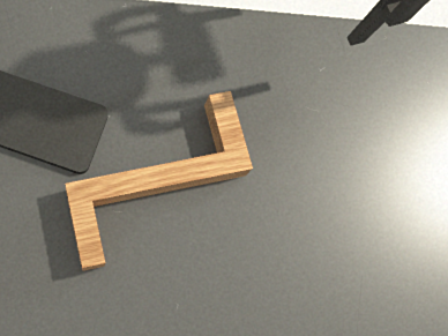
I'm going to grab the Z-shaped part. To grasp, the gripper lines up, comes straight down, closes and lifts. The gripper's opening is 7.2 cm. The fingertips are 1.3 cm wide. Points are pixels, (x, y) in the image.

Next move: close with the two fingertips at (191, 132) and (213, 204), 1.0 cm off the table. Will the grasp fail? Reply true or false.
false
